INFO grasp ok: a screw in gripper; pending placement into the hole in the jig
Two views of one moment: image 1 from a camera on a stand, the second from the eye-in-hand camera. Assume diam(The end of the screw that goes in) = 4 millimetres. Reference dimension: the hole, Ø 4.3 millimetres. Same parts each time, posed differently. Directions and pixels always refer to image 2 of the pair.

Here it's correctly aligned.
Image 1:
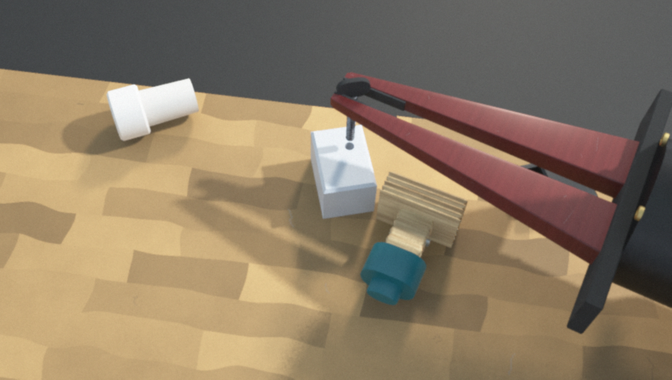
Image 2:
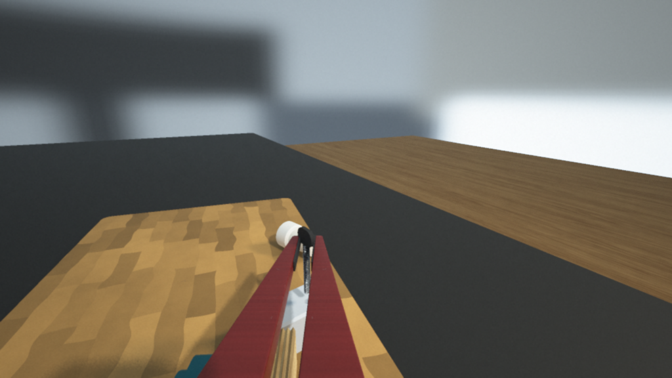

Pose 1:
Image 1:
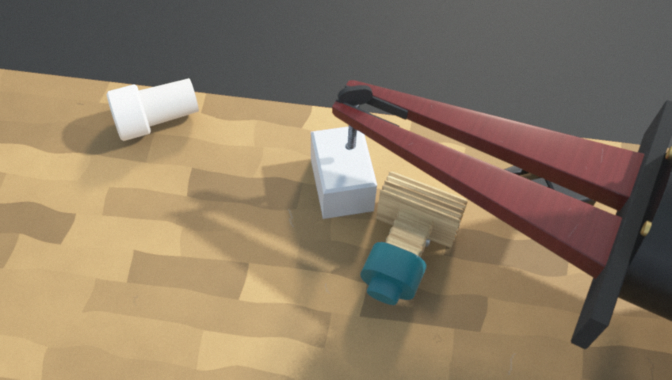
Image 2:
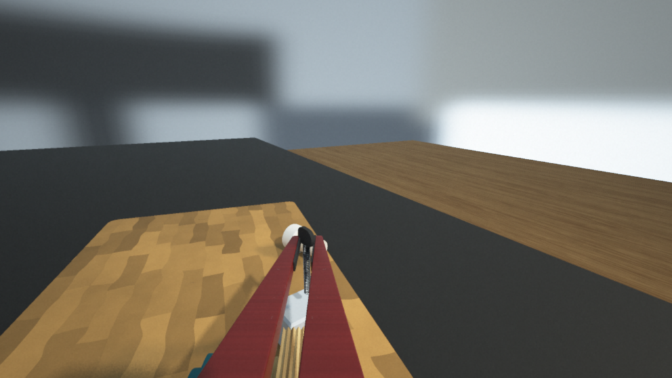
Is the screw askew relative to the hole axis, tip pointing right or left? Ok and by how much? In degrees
0 degrees
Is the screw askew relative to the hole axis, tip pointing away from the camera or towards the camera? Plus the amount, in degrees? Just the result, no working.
0 degrees

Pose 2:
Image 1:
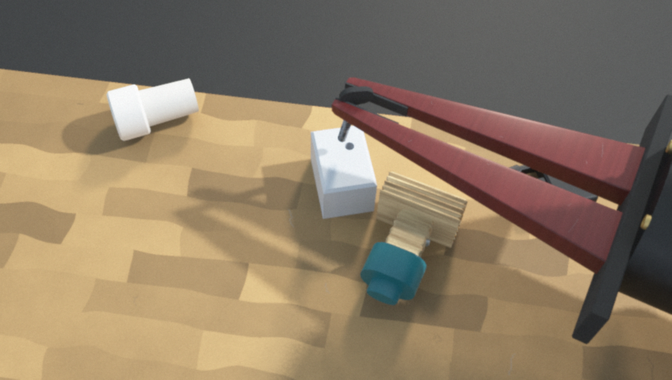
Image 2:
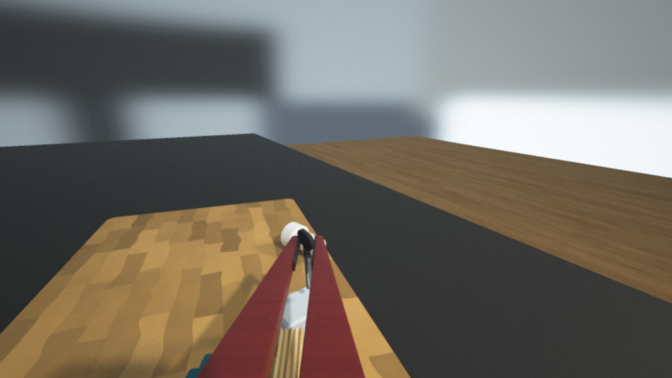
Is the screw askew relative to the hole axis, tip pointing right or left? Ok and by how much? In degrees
right, 2 degrees
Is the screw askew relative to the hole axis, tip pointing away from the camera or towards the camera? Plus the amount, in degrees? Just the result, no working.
away, 10 degrees

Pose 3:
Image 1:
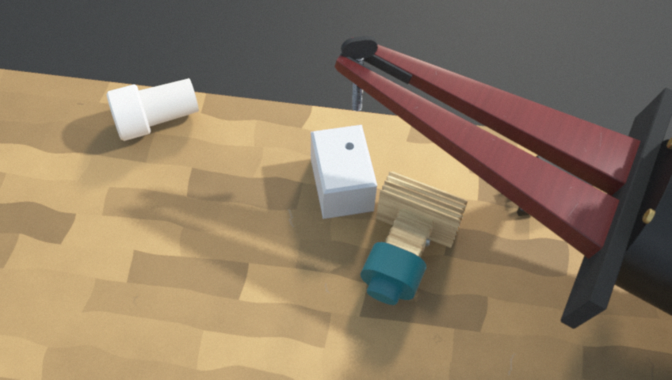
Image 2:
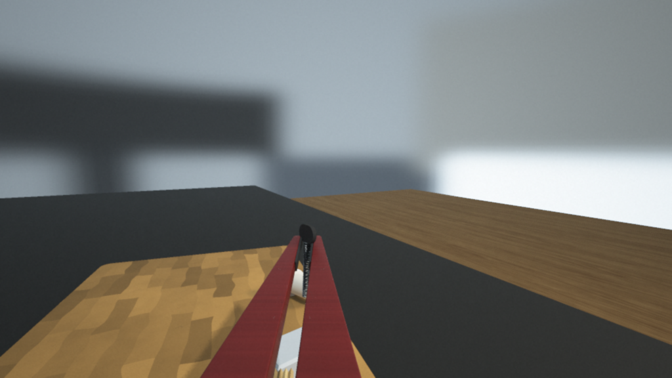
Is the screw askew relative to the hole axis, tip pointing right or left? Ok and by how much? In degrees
left, 2 degrees
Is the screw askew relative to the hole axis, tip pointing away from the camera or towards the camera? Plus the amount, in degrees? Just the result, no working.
towards, 2 degrees

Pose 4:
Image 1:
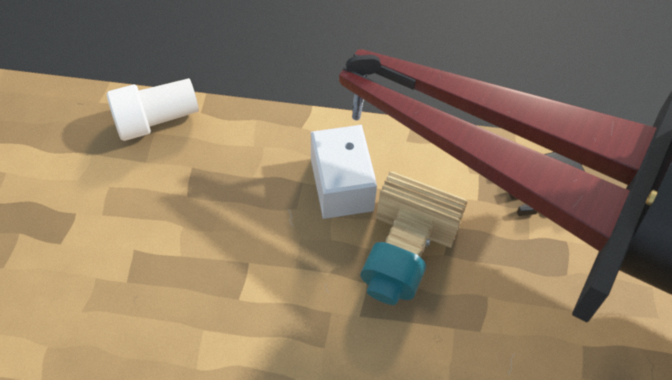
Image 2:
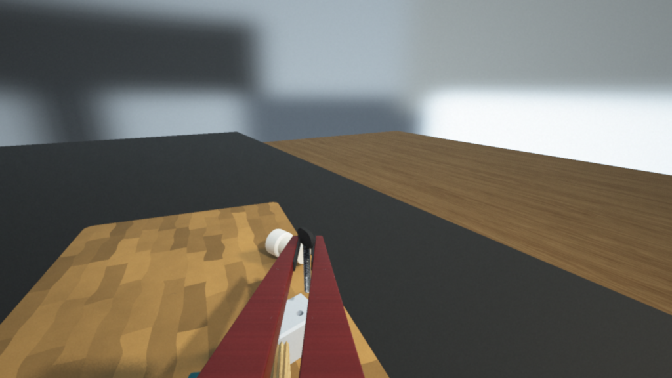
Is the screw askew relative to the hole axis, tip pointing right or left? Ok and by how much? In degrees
0 degrees
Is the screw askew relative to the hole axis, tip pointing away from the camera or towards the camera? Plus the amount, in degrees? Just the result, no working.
away, 2 degrees
